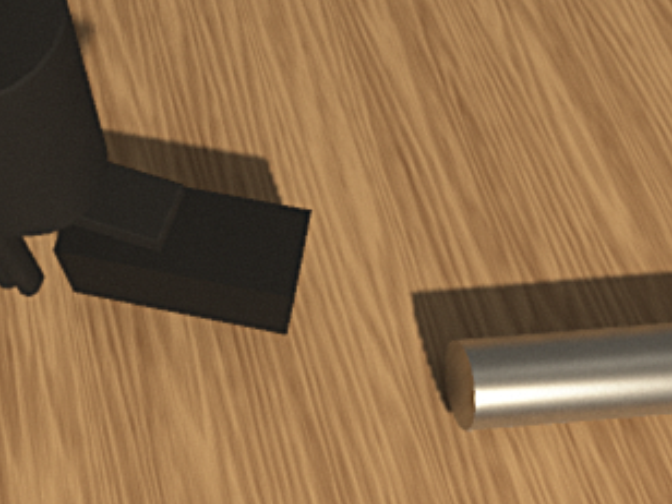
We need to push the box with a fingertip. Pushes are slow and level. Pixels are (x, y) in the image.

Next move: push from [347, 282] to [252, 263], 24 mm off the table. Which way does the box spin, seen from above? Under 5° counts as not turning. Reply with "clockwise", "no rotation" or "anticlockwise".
no rotation

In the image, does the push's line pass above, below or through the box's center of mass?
Through it

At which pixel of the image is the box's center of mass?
[186, 253]

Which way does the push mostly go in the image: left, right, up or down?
left
